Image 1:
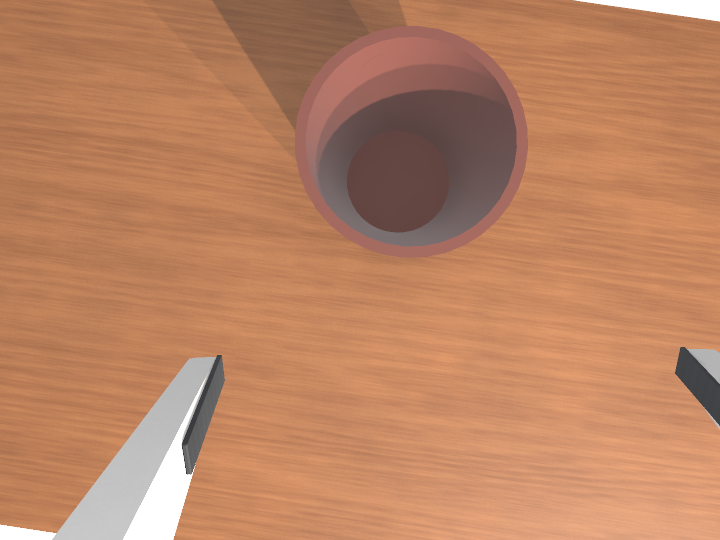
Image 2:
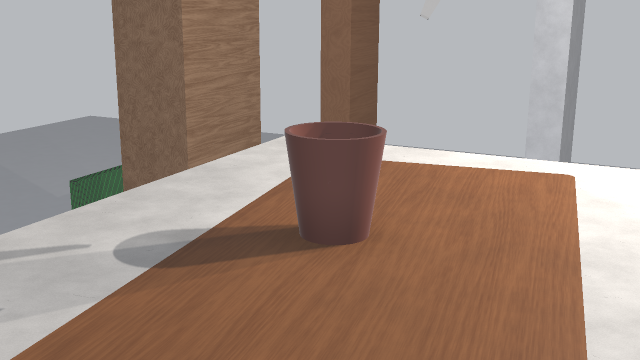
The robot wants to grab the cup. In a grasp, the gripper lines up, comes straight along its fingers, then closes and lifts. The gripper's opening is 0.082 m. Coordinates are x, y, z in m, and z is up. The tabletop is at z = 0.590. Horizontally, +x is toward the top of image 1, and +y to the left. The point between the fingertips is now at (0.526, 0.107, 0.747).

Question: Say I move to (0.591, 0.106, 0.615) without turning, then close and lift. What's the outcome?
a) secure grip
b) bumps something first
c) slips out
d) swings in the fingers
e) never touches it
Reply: a

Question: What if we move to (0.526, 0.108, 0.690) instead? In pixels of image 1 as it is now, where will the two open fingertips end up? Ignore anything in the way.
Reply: (266, 341) and (568, 335)

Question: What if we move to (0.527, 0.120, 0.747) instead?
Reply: (149, 361) and (602, 353)

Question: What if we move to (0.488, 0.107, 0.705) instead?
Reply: (260, 502) and (594, 497)

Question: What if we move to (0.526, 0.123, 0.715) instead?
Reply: (184, 349) and (537, 344)

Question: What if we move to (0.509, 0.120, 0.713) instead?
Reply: (199, 424) and (549, 418)

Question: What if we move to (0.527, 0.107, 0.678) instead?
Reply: (276, 333) and (557, 328)
